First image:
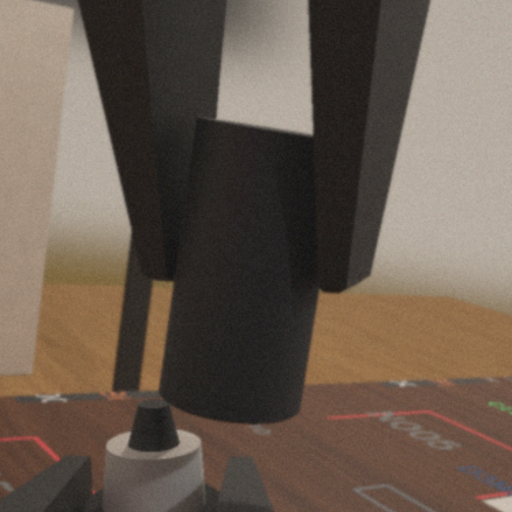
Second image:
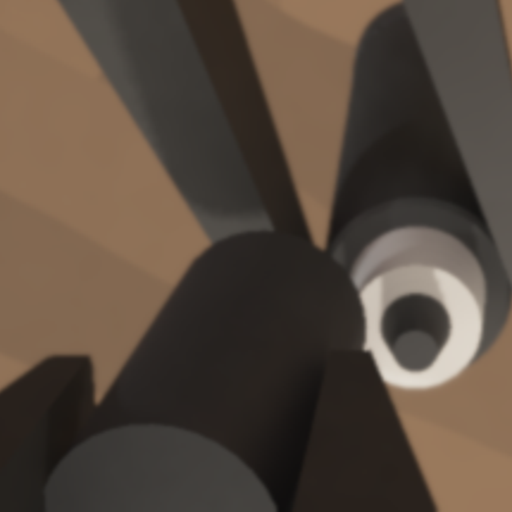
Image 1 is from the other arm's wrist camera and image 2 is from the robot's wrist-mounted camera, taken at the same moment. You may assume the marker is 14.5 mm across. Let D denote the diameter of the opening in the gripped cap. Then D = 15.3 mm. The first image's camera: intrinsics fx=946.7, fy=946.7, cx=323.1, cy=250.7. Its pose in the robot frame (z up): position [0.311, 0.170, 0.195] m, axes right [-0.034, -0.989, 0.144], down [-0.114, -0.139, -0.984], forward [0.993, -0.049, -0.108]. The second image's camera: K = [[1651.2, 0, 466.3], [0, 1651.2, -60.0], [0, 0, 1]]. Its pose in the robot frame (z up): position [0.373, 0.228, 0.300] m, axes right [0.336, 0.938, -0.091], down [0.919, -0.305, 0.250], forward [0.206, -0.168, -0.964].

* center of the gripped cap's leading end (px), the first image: (229, 400)
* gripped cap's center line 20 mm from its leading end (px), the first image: (252, 249)
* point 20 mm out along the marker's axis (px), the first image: (152, 261)
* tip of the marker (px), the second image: (415, 352)
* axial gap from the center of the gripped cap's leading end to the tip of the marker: 3.3 mm

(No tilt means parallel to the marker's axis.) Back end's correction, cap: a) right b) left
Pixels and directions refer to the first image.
b

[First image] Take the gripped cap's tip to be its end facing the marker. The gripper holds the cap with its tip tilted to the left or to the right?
The tip is tilted to the left.
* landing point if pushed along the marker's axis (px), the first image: (229, 424)
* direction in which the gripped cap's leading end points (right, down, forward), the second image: [0.11, -0.23, 0.97]
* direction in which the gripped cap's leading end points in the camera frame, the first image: [-0.16, 0.98, 0.14]

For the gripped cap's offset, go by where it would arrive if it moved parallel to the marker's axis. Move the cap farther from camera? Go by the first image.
Yes

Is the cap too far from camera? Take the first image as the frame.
No
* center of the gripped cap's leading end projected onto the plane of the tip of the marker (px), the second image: (273, 306)
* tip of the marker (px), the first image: (153, 403)
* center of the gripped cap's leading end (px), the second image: (270, 321)
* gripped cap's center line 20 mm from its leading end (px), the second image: (214, 430)

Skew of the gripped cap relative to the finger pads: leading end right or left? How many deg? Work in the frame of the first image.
7.8° left

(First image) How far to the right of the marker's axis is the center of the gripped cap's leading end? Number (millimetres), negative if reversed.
+10.1

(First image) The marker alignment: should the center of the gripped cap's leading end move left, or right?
left
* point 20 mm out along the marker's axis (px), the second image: (413, 455)

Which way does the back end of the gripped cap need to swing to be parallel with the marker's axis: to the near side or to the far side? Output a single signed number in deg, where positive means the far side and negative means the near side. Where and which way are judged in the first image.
+1.5
